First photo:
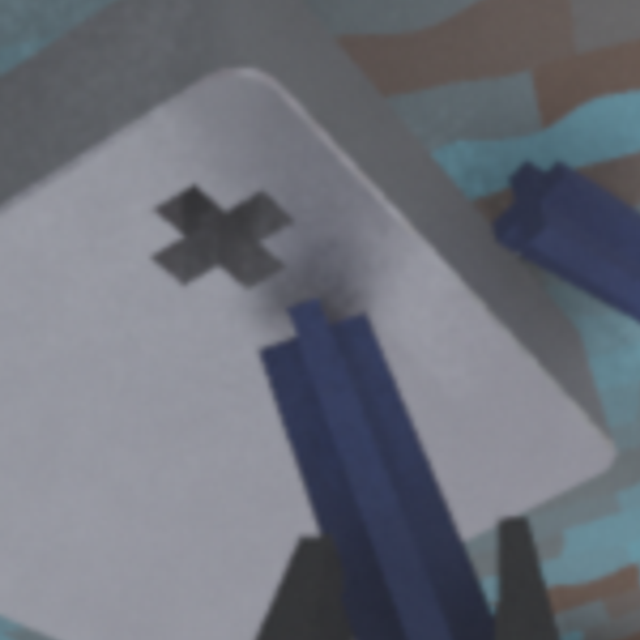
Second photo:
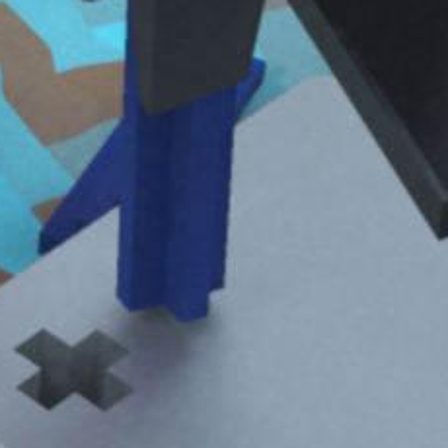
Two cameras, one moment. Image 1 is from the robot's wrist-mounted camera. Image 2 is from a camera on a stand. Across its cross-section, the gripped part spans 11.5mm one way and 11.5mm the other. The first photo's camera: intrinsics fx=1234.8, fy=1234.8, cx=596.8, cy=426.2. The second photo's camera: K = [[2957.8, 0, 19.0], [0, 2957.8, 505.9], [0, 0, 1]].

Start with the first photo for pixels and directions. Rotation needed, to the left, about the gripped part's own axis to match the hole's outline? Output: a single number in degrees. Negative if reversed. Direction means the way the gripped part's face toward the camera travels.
+23
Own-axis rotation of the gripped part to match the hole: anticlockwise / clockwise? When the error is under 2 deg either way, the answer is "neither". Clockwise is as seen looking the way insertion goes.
Anticlockwise
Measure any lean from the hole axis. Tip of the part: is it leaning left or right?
Left.
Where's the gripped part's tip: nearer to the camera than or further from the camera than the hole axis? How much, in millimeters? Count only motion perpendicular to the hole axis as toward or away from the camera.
Further, 12.6 mm
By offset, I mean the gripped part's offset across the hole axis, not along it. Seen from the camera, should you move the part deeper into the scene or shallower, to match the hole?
Shallower
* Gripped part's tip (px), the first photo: (316, 340)
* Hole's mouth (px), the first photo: (222, 239)
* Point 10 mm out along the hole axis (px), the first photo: (227, 315)
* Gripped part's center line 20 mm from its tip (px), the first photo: (372, 489)
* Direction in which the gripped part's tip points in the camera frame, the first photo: [-0.39, -0.73, 0.56]
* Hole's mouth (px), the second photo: (73, 369)
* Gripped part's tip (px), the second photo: (170, 292)
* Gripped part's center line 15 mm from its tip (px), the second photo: (176, 173)
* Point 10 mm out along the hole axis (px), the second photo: (81, 299)
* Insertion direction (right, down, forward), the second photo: [-0.06, 0.69, 0.72]
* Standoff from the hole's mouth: 2.0 mm
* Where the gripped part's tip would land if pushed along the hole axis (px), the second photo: (168, 306)
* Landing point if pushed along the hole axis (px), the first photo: (314, 326)
